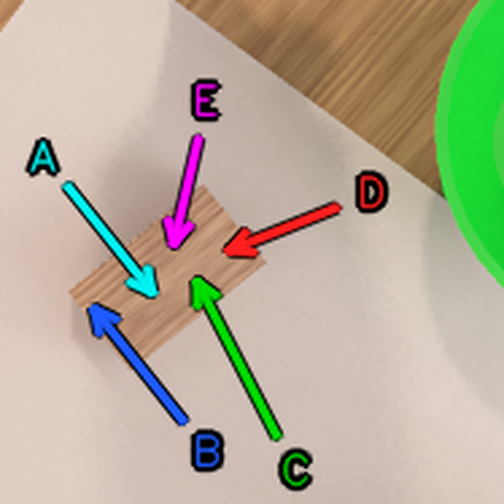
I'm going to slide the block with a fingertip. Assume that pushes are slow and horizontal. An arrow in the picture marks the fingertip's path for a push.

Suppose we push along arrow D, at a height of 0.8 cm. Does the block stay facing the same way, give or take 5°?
Yes.
